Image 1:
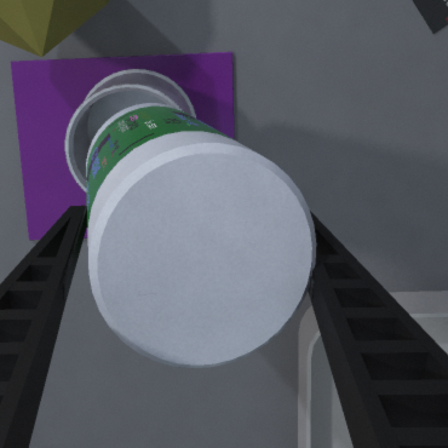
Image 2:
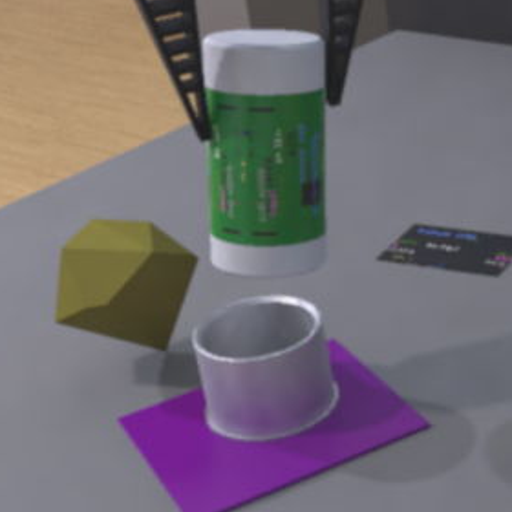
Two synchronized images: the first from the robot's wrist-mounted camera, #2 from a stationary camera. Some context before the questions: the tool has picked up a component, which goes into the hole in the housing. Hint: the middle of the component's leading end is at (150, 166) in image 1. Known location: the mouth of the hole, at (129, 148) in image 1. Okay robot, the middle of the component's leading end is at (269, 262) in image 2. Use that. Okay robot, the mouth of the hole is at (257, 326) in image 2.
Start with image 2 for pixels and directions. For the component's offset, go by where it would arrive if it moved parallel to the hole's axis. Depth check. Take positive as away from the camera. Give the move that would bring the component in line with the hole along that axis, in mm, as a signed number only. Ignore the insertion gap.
-4.1
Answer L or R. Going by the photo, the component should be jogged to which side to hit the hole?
L
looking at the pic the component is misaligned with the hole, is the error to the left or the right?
to the right
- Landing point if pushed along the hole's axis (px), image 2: (279, 318)
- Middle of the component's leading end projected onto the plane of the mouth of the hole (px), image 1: (154, 147)
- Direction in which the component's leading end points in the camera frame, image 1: [-0.16, -0.11, 0.98]
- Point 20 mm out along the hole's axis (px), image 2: (250, 291)
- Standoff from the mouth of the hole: 32.2 mm
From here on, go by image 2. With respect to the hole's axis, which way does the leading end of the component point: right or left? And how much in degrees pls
9° left
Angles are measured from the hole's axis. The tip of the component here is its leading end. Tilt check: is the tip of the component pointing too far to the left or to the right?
left
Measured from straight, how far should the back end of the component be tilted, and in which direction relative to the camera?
8°, toward the camera
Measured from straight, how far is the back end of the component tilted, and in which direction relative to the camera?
8°, away from the camera
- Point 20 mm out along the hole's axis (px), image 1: (125, 159)
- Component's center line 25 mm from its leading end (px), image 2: (268, 213)
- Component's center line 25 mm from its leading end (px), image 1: (158, 179)
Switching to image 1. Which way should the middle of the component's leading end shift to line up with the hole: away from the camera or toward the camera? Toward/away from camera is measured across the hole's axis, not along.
Away
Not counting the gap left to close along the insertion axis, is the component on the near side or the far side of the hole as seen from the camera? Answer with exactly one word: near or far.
near
